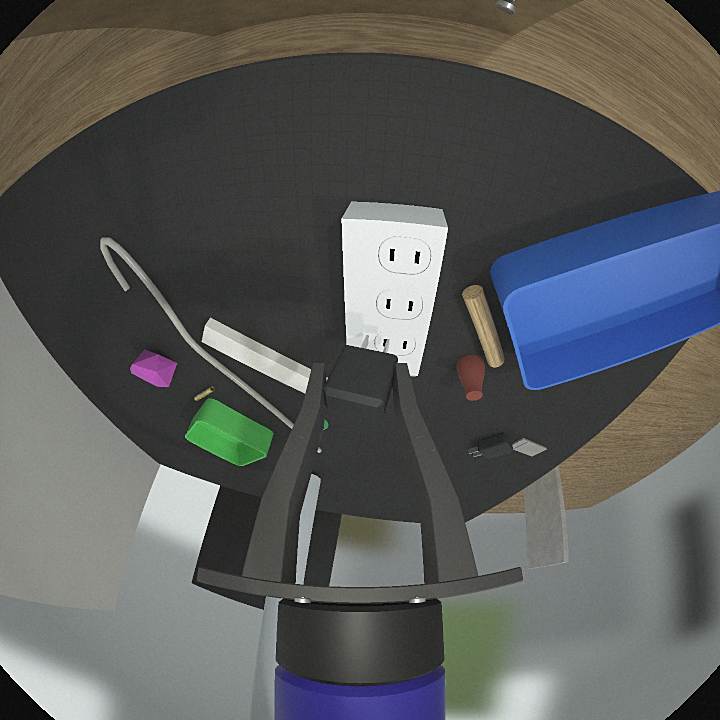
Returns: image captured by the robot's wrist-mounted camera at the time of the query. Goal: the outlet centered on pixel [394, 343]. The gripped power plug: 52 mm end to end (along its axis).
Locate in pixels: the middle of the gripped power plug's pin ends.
(377, 340)
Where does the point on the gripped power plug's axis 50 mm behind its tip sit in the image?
(352, 405)
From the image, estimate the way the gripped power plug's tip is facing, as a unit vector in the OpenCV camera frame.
[0.28, -0.66, 0.69]
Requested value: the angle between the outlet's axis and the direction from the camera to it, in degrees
45°
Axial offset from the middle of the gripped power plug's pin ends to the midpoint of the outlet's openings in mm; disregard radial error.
8.8 mm
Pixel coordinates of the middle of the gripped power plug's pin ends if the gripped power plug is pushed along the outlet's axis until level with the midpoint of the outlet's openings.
(379, 330)
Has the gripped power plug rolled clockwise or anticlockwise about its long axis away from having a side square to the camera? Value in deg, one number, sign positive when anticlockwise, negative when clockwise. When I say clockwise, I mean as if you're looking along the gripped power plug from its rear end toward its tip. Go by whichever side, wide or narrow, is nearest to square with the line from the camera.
14
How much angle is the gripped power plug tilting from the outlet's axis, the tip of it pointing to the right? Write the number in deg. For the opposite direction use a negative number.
9
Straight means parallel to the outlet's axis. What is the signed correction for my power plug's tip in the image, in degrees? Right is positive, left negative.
-9°
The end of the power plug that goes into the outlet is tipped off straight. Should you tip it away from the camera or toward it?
toward
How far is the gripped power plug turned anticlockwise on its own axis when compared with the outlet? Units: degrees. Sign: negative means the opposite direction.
1
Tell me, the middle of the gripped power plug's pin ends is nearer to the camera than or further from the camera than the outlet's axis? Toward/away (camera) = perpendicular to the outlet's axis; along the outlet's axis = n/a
nearer
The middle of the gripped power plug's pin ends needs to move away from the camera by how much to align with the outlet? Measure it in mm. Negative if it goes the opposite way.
9.9
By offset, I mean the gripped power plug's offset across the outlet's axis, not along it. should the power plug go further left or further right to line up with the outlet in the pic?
further right
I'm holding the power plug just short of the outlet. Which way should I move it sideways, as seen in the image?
Right.
